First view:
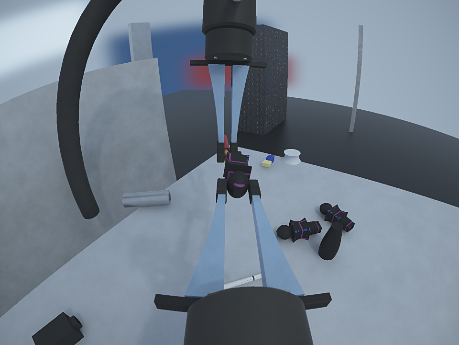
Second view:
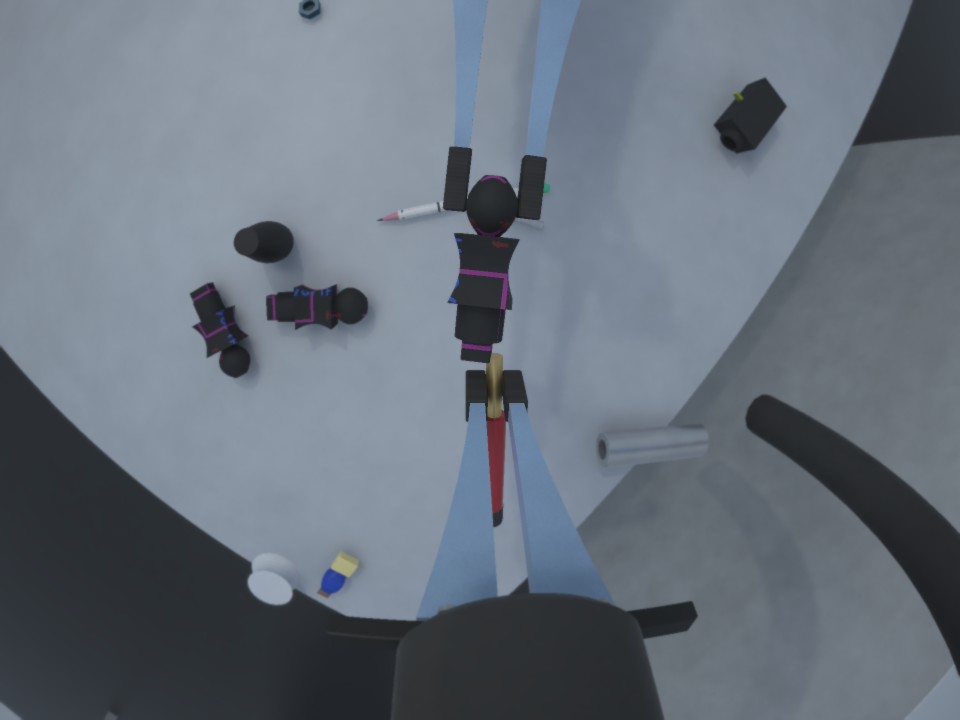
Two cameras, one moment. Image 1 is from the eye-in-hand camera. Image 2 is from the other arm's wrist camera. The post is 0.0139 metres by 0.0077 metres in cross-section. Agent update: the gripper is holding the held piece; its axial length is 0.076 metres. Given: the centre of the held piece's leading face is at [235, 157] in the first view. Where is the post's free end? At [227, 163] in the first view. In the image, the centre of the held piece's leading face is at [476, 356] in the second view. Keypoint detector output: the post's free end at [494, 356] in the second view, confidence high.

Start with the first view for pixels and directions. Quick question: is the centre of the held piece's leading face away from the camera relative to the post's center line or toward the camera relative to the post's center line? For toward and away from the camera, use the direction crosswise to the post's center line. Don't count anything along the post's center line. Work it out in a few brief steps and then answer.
The first view: leading end at [235, 157], post at [227, 163]
The second view: leading end at [476, 356], post at [494, 356]
Let g be the gap along the axis, d the offset away from the first view's camera, and s the offset to the right in the first view
s ≈ 10.4 mm
In the first view it looks -5.7 mm out along the axis: 0.49 g + 0.87 d - 0.03 s = -5.7
In the second view it looks -0.2 mm out along the axis: 0.98 g + 0.21 d - 0.07 s = -0.2
Solving: g = 2.1 mm, d = -7.4 mm
So: Toward

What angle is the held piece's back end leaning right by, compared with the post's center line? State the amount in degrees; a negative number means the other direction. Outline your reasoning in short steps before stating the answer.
Leading end at [235, 157]
50 mm back along its center line: [237, 177]
If it were straight, that would be at [240, 180]
The difference has a component of 3.4 px left
At about 0.98 px/mm, that's 3.4 / 0.98 = 3.5 mm
Its back end leans asin(3.5 / 50) = 4° that way, so its leading end points right
So: -4

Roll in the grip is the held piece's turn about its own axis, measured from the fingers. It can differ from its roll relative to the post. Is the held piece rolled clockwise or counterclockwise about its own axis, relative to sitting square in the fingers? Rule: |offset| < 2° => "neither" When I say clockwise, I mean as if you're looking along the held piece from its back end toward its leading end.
Clockwise

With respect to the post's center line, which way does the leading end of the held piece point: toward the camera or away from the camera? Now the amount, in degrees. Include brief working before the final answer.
Leading end at [235, 157]
50 mm back along its center line: [237, 177]
If it were straight, that would be at [240, 180]
The difference has a component of 3.0 px toward the camera
At about 0.81 px/mm, that's 3.0 / 0.81 = 3.7 mm
Its back end leans asin(3.7 / 50) = 4° that way, so its leading end points away from the camera
So: Away, 4°

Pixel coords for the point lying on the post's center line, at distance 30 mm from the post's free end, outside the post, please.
[230, 176]

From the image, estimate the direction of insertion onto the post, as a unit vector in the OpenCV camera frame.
[-0.09, -0.53, 0.84]

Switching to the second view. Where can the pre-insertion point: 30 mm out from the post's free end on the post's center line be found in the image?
[495, 289]

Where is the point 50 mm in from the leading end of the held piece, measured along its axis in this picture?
[488, 239]

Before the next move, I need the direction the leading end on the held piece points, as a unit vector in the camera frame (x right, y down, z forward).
[-0.10, 0.95, 0.29]

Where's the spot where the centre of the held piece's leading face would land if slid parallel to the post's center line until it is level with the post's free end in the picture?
[476, 360]

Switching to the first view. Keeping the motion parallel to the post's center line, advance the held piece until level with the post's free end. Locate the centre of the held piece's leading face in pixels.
[235, 156]
